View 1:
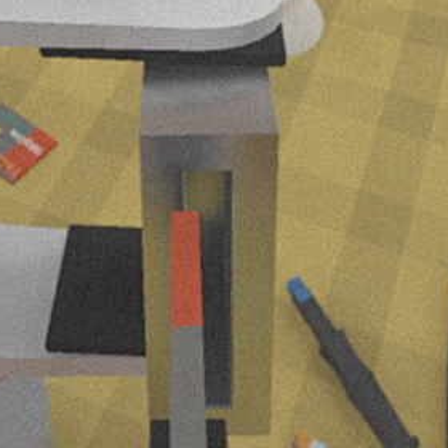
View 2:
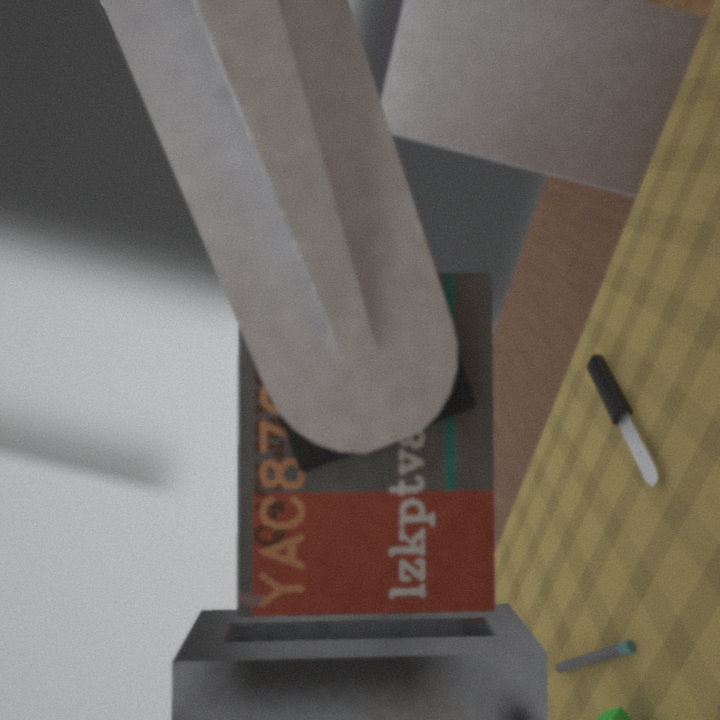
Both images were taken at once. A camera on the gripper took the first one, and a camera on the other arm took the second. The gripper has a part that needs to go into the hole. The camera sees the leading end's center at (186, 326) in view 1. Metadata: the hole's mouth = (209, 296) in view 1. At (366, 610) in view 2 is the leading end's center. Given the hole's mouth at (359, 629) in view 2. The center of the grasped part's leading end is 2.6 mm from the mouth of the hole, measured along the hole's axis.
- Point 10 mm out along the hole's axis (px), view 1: (214, 399)
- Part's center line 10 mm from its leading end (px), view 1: (188, 437)
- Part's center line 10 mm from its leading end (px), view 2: (366, 503)
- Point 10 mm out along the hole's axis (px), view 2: (359, 526)
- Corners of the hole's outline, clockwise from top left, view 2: (230, 624), (484, 618), (494, 635), (222, 641)
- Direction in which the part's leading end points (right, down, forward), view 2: [0.00, 1.00, -0.03]
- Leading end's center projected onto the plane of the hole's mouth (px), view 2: (366, 638)
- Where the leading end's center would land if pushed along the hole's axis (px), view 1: (186, 302)
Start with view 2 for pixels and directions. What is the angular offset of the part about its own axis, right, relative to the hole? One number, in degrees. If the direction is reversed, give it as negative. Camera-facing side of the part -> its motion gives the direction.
0
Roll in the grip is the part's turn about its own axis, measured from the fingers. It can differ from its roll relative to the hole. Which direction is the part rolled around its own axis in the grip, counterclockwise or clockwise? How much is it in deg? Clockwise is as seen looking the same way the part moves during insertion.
0 degrees
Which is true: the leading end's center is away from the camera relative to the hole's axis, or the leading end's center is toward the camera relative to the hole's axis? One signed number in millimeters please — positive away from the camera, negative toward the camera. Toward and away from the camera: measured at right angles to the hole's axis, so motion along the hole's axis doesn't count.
-2
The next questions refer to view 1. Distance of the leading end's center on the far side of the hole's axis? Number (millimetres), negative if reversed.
1
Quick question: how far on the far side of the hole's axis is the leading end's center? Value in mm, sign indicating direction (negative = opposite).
1
